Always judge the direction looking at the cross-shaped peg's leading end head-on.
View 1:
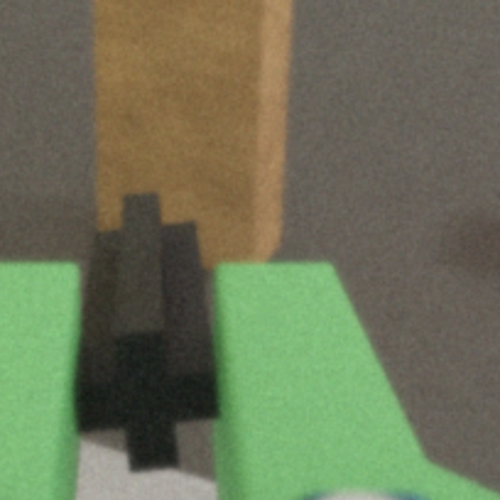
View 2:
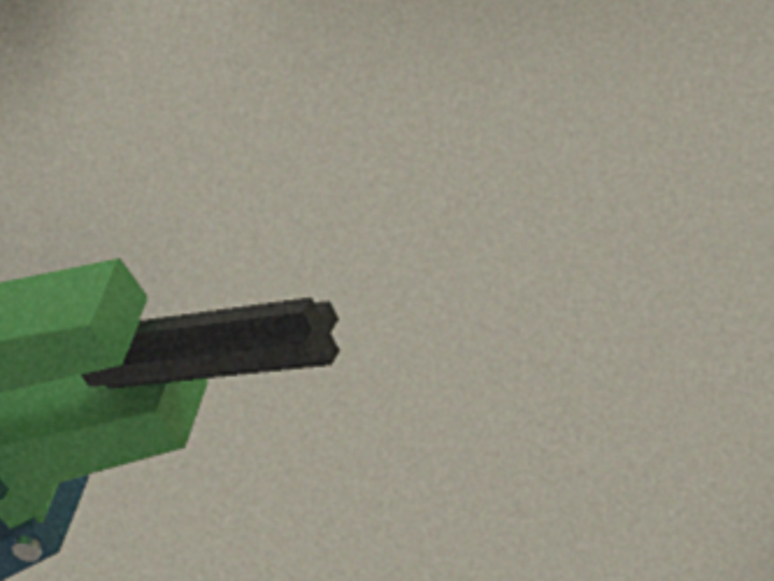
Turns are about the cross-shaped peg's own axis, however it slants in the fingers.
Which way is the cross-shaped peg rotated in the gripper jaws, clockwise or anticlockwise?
Clockwise
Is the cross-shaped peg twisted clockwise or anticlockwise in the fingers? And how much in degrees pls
Clockwise, 6 degrees
